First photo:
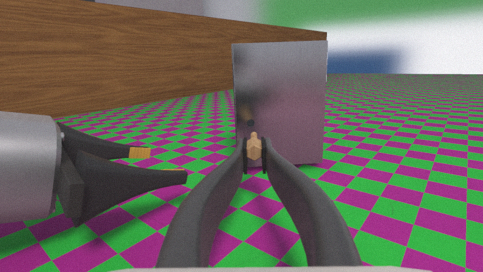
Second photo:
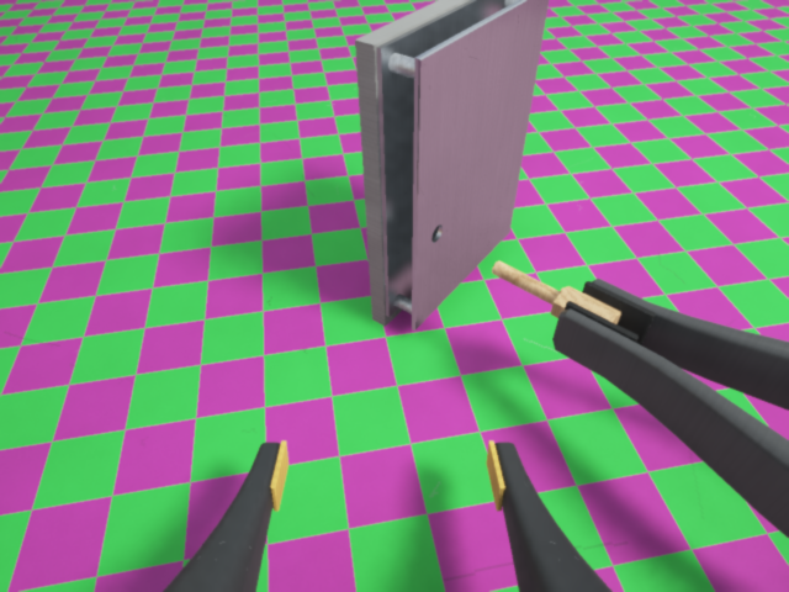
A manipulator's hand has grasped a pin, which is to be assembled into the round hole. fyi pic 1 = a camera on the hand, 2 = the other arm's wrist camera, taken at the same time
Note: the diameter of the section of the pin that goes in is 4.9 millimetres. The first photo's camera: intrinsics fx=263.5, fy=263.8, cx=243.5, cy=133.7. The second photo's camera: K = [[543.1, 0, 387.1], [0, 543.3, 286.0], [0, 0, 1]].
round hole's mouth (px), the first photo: x=250, y=123
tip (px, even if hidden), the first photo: x=253, y=134
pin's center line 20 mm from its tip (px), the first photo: x=254, y=142
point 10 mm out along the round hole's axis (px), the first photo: x=251, y=126
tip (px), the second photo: x=495, y=267
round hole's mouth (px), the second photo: x=437, y=233
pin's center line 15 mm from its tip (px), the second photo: x=534, y=287
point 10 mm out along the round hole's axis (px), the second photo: x=461, y=244
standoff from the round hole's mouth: 23.3 mm
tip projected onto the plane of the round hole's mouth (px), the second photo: x=437, y=241
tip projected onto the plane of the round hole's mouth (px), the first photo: x=251, y=127
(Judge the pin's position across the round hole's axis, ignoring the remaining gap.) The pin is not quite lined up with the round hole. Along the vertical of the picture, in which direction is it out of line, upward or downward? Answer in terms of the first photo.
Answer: Downward
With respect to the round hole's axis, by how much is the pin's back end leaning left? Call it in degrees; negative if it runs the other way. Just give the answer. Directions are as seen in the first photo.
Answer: 5
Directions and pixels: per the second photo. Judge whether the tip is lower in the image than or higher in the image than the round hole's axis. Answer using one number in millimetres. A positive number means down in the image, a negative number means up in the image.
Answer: 2.3
